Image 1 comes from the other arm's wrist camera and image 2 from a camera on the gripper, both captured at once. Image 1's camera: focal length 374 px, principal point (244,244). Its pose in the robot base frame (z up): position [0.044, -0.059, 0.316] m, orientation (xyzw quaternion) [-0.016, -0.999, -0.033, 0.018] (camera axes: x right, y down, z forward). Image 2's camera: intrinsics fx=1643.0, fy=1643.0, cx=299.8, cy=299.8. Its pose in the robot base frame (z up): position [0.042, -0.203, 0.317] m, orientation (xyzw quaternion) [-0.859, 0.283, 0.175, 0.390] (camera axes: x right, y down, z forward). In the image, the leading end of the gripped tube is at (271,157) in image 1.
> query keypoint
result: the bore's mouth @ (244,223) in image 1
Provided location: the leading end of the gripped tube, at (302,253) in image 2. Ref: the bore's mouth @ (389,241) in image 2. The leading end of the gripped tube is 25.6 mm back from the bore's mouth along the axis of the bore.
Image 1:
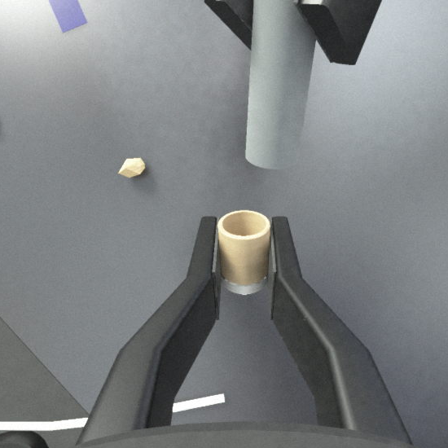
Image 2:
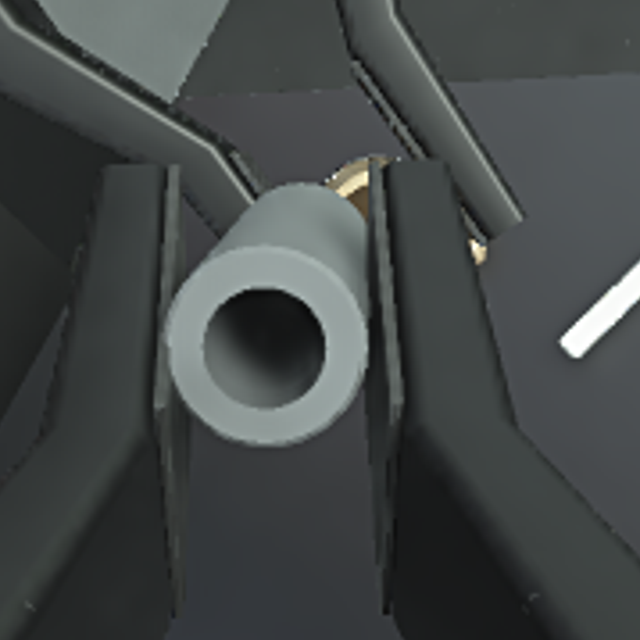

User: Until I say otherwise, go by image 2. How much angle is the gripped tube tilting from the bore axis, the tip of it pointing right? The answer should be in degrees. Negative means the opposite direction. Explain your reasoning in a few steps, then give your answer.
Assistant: Tip at (302,253)
50 mm back along its center line: (267,341)
If it were straight, that would be at (314,339)
The difference has a component of 47.5 px left
At about 14.44 px/mm, that's 47.5 / 14.44 = 3.3 mm
Its back end leans asin(3.3 / 50) = 4° that way, so its tip points right
So: 4
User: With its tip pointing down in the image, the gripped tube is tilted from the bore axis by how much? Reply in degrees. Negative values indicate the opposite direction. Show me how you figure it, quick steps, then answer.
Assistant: Tip at (302,253)
50 mm back along its center line: (267,341)
If it were straight, that would be at (314,339)
The difference has a component of 1.7 px down in the image
At about 14.23 px/mm, that's 1.7 / 14.23 = 0.1 mm
Its back end leans asin(0.1 / 50) = 0° that way
So: 0
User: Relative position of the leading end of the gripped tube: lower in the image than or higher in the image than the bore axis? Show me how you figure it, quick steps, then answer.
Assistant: Tip at (302,253), bore at (389,241)
Gap along the axis ≈ 25.6 mm
Pushed straight in, it lands at (298,226)
Its miss has a component of 14.8 px up in the image
Scale that way ≈ 8.66 px/mm
Offset = 14.8 / 8.66 = 1.7 mm
So: Higher
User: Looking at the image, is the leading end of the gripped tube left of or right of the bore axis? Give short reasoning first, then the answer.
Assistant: Tip at (302,253), bore at (389,241)
Gap along the axis ≈ 25.6 mm
Pushed straight in, it lands at (298,226)
Its miss has a component of 91.2 px left
Scale that way ≈ 8.7 px/mm
Offset = 91.2 / 8.7 = 10.5 mm
So: Left
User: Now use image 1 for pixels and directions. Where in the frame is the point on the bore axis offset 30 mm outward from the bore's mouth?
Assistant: (243,131)
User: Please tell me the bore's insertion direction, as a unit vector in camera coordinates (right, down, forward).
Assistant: [0.01, 0.81, 0.59]
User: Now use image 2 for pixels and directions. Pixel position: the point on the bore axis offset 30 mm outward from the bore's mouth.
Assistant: (410,275)
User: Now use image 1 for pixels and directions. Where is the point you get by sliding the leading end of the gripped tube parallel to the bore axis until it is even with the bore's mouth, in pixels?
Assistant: (268,236)
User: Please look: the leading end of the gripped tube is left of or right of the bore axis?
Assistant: Right
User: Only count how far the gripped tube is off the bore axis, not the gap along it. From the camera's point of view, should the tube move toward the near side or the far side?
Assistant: Toward the far side.
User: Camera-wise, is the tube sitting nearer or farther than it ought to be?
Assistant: nearer
